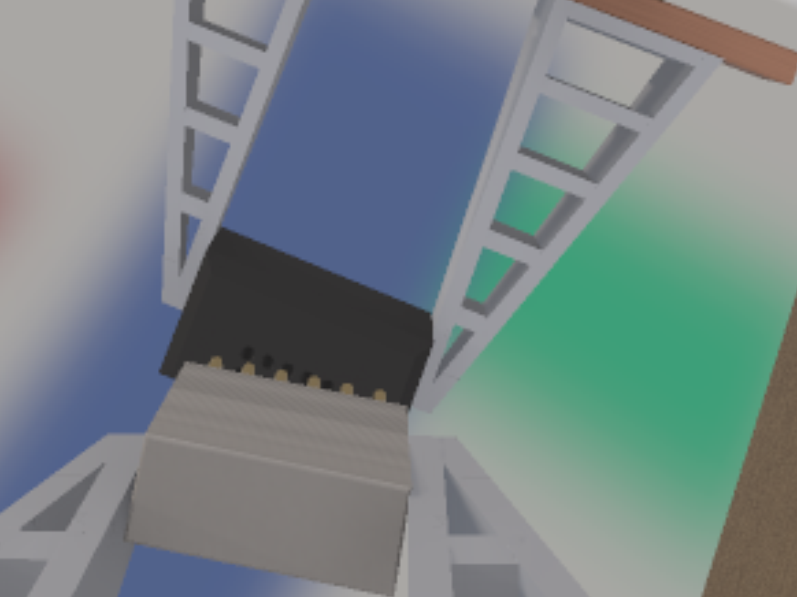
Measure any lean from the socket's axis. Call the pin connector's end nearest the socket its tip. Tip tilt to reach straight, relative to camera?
4° toward the camera.
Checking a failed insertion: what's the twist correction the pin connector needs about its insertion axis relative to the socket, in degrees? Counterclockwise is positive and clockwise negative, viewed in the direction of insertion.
-11°
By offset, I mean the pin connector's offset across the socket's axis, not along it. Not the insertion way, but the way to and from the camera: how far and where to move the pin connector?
25.6 mm farther from the camera
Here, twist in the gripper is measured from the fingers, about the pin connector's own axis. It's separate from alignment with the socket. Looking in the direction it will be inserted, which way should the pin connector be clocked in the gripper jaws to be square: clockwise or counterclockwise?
Counterclockwise
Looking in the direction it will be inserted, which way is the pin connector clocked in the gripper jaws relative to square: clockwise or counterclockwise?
Clockwise
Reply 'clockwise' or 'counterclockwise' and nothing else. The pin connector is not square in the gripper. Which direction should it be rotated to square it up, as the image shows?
counterclockwise
